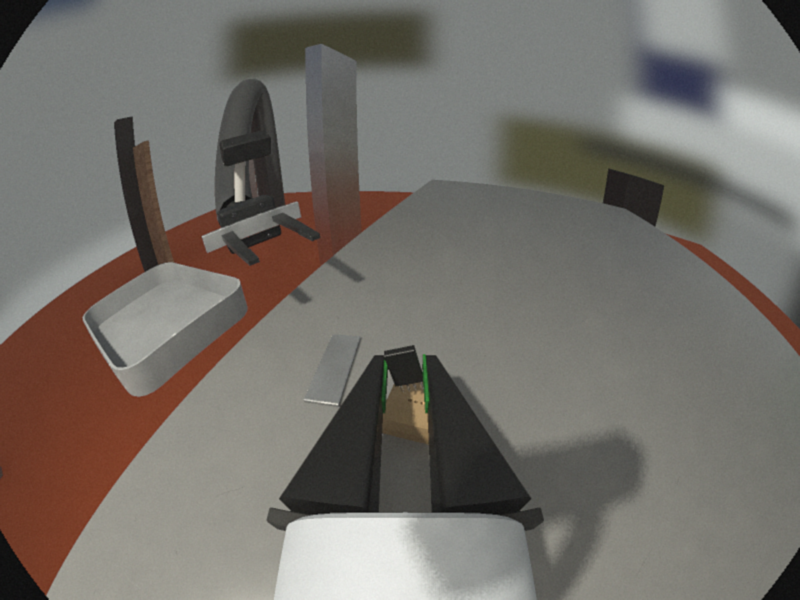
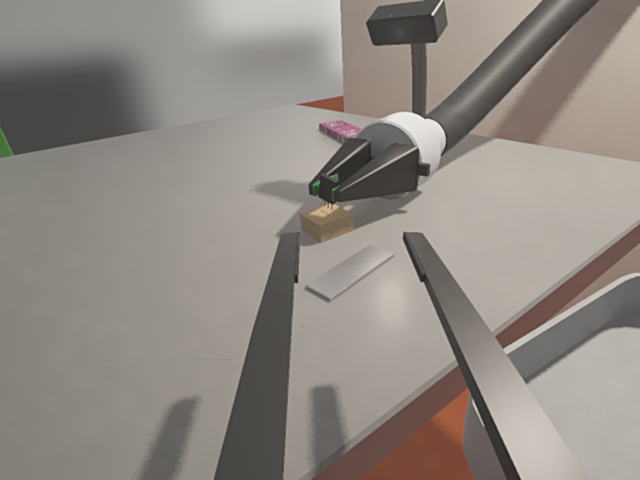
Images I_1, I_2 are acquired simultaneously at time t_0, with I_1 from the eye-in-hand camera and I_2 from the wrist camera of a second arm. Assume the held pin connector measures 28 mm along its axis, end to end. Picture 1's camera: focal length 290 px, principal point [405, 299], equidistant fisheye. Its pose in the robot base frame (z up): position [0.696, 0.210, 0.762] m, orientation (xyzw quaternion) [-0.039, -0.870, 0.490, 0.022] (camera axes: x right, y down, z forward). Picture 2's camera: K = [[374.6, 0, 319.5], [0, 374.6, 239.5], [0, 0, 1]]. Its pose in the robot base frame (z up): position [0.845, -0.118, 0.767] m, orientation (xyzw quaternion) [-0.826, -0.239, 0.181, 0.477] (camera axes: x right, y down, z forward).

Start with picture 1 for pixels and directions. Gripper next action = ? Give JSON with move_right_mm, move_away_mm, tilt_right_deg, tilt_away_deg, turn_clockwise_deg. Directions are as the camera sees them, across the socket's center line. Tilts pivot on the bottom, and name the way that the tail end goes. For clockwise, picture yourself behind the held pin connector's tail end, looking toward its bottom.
{"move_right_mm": 3.9, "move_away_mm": -2.3, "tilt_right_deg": 15, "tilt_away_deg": -3, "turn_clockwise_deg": 17}
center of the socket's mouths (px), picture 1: [419, 402]
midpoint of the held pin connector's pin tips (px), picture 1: [412, 390]
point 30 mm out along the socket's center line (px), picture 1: [421, 362]
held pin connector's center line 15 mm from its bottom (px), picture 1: [405, 369]
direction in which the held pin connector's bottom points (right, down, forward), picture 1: [0.25, 0.86, 0.44]
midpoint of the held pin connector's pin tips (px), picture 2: [326, 206]
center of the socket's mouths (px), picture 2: [325, 212]
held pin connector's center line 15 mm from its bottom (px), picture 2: [328, 191]
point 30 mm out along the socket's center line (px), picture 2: [322, 178]
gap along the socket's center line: 7 mm
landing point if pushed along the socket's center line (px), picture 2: [326, 214]
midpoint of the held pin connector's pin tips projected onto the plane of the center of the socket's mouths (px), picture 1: [412, 398]
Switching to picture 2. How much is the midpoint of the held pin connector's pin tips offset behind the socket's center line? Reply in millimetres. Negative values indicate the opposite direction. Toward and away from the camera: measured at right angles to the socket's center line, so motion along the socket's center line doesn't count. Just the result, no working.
-4
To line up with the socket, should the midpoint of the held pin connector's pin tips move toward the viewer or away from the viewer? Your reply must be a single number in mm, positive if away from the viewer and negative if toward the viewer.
+4
